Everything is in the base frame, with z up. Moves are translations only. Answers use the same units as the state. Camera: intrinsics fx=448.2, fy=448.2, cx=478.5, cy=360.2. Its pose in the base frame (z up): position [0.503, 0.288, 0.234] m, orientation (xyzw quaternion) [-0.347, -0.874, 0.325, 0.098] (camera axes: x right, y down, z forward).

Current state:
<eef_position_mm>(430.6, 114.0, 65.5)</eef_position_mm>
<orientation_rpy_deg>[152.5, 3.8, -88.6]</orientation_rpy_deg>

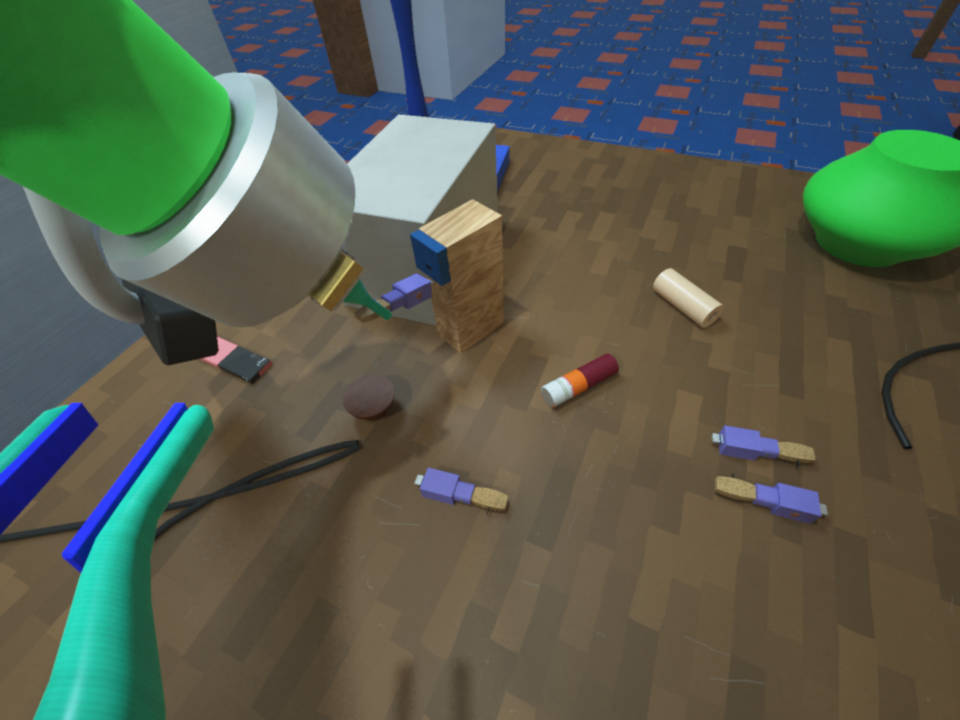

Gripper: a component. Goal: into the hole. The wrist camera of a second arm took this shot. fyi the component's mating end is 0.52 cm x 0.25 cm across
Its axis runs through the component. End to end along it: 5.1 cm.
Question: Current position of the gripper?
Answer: (430.6, 114.0, 65.5)
